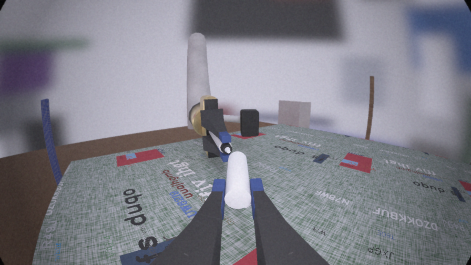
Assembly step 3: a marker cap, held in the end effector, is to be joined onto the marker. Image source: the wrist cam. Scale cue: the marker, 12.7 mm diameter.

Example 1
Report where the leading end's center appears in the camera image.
[237, 159]
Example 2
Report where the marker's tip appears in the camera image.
[228, 151]
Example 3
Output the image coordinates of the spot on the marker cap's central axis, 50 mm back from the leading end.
[237, 192]
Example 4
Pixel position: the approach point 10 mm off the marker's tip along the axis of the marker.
[231, 155]
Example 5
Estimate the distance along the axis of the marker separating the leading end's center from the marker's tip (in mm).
28.7 mm
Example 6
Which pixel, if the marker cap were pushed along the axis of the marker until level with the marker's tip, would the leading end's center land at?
[229, 148]
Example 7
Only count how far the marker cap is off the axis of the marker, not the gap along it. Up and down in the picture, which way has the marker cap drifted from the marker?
Up
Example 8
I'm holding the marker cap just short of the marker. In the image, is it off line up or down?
up
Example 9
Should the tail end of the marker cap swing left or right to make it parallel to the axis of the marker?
Right
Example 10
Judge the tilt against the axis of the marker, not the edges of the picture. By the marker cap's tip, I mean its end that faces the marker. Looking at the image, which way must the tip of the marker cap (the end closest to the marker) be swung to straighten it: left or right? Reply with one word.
left
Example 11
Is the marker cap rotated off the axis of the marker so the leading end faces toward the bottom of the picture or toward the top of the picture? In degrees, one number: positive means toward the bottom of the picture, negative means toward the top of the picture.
-1
